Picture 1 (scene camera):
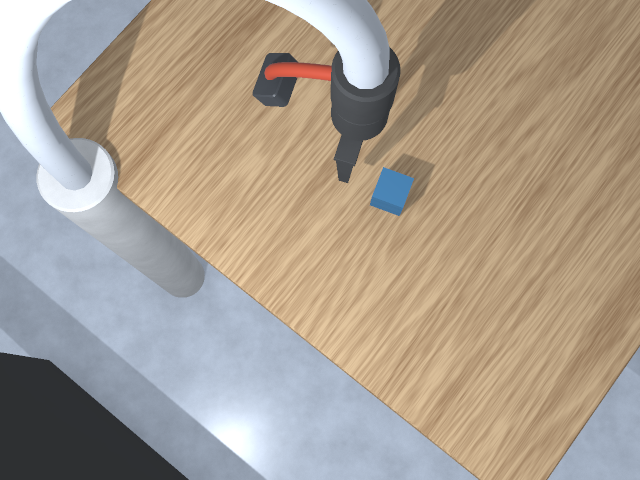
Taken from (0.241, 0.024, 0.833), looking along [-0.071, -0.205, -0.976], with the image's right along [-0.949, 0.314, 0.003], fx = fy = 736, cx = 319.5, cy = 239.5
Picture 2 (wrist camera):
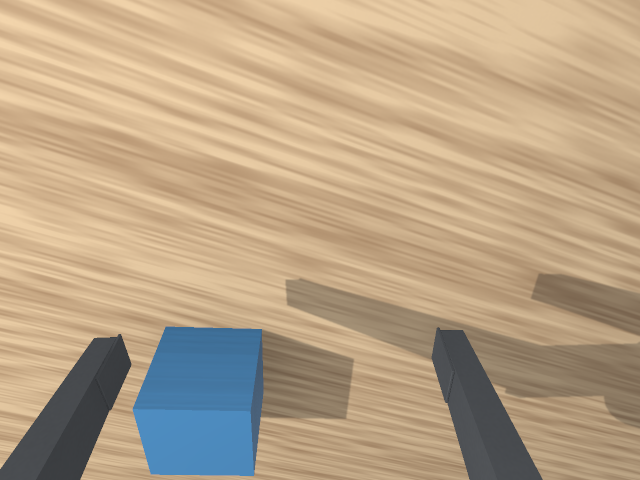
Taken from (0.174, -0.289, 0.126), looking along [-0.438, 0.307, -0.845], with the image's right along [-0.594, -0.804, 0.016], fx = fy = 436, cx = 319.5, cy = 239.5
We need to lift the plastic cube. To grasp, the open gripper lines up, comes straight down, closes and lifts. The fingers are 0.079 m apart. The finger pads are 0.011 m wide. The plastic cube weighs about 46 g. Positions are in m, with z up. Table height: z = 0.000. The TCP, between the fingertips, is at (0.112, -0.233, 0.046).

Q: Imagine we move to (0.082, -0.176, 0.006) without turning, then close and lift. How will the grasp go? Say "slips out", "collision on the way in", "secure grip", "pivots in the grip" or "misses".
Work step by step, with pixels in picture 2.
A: Open fingertips: (127, 378) and (322, 374)
Their height above the table: 0.006 m
Way in: clear.
The fingers overlap it by 0.032 m from their tips.
Width at the pads: 0.037 m
Once gripped, the pads press on it head-on.
Weight: about 46 g
Center of mass: (208, 398), 0.003 m horizontally from the middle of where it's gripped
The pads can hold that.
Answer: secure grip
